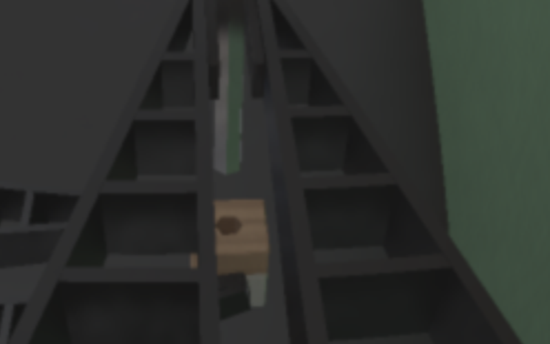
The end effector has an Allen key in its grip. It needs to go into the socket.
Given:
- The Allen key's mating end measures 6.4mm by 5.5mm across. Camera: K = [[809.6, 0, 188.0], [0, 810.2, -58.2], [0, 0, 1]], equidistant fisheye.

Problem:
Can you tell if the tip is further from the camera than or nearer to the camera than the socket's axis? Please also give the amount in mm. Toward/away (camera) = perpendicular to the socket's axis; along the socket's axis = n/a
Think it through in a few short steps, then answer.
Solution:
Tip at (227, 166), socket at (228, 225)
Gap along the axis ≈ 19.0 mm
Pushed straight in, it lands at (225, 221)
Its miss has a component of 4.0 px further from the camera
Scale that way ≈ 3.09 px/mm
Offset = 4.0 / 3.09 = 1.3 mm
=> further, 1.3 mm
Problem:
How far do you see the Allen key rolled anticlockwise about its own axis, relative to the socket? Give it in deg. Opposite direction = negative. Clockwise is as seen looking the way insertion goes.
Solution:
+22
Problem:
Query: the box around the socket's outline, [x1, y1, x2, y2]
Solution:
[215, 216, 242, 234]
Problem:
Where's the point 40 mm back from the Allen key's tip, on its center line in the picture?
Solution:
(230, 20)
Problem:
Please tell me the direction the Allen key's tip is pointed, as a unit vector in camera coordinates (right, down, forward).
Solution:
[0.01, 0.88, 0.48]
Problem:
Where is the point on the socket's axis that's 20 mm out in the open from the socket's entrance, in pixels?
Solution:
(230, 166)
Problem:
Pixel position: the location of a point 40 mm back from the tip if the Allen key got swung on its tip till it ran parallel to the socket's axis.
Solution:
(230, 20)
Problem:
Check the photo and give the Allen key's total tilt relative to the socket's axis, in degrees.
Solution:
0 degrees
